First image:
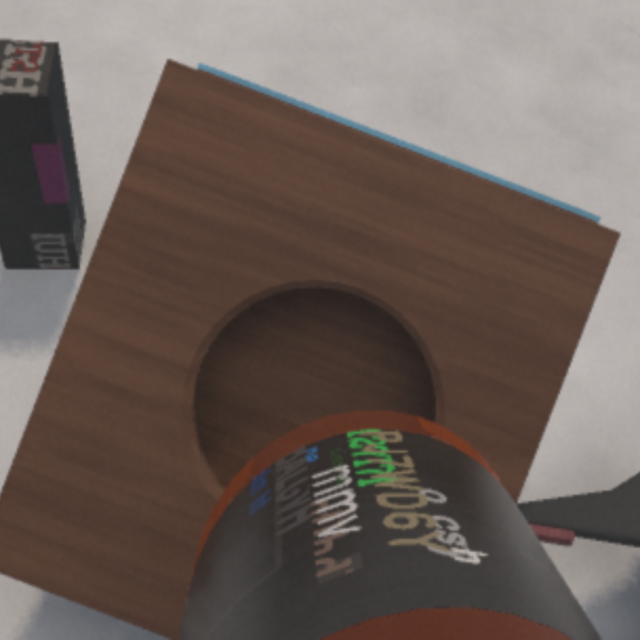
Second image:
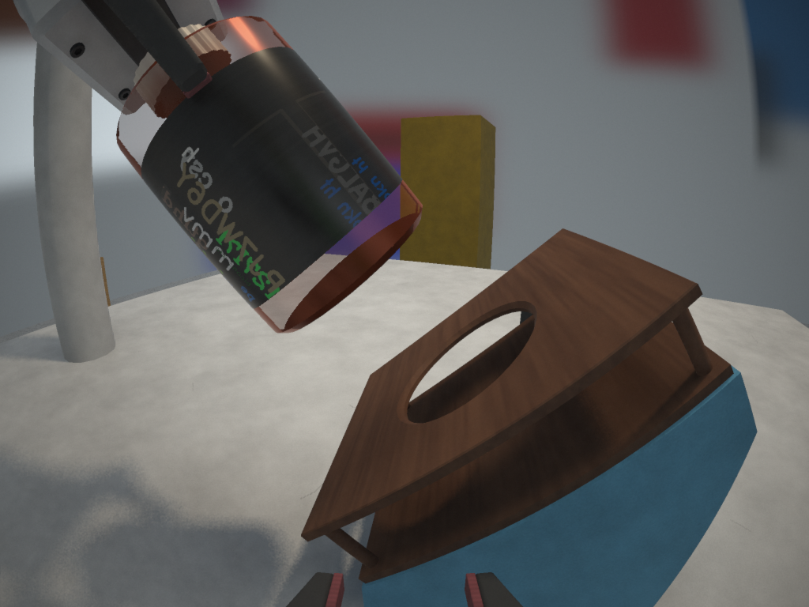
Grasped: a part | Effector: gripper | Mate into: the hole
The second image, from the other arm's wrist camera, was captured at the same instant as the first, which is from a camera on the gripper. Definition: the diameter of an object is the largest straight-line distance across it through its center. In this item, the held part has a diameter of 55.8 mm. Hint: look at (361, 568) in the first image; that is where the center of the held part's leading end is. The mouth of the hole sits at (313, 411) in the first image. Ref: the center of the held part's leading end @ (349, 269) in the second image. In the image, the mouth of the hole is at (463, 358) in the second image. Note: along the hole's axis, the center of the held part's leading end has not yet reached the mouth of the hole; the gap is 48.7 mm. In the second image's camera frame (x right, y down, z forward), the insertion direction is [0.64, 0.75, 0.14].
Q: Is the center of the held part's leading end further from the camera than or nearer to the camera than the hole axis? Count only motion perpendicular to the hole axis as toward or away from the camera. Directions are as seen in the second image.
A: Nearer
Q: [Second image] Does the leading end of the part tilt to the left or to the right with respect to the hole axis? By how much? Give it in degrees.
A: 0.3° left
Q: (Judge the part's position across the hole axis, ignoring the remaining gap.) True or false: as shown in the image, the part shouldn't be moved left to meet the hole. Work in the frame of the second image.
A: True
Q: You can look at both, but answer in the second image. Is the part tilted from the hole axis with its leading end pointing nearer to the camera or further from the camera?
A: Further
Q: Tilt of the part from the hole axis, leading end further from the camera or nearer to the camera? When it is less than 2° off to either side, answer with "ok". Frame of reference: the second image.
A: Further
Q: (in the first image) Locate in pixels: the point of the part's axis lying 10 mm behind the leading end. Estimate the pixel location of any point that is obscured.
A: (367, 602)
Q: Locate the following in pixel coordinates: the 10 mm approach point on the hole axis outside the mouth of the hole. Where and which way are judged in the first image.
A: (306, 427)
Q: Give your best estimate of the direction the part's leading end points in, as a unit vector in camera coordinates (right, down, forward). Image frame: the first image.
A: [-0.18, -0.01, 0.98]
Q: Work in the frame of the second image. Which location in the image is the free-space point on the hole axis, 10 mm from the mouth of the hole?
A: (445, 337)
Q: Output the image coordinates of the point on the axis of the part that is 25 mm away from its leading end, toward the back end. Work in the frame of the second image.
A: (293, 203)
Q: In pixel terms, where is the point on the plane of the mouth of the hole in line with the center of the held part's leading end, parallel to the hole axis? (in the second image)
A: (454, 389)
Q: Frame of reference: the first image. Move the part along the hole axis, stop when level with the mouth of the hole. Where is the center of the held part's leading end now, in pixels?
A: (377, 455)
